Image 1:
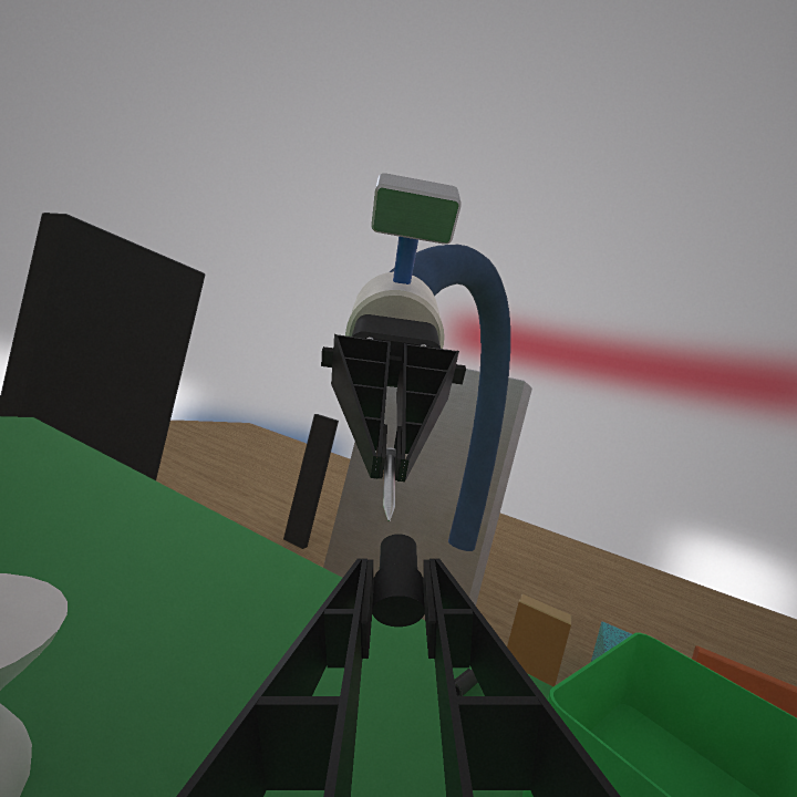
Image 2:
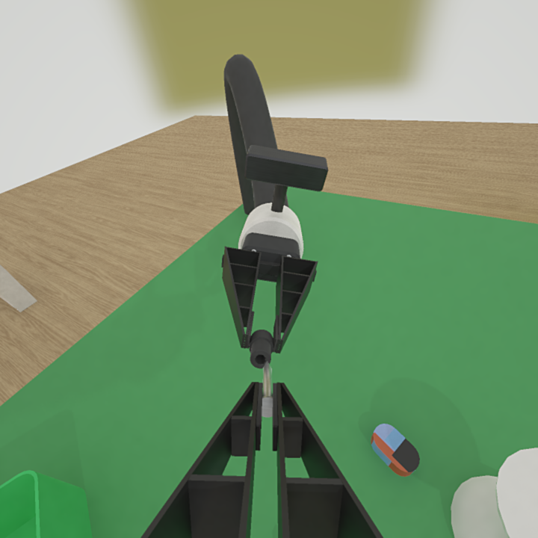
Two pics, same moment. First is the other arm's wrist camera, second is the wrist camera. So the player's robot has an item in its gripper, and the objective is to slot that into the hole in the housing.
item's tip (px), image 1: [388, 520]
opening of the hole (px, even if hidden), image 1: [398, 545]
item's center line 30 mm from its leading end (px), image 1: [389, 465]
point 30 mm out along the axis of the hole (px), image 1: [398, 486]
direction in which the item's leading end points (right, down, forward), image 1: [0.01, 0.52, -0.85]
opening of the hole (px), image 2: [260, 359]
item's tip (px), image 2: [267, 361]
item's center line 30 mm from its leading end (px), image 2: [267, 398]
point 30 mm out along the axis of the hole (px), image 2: [258, 394]
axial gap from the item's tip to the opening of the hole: 8 mm
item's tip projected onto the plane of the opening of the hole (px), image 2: [267, 354]
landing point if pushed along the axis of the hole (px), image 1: [388, 537]
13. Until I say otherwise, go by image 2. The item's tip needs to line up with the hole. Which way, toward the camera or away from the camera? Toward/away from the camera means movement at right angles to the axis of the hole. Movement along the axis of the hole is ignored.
away
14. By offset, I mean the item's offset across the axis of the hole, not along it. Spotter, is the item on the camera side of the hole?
Yes
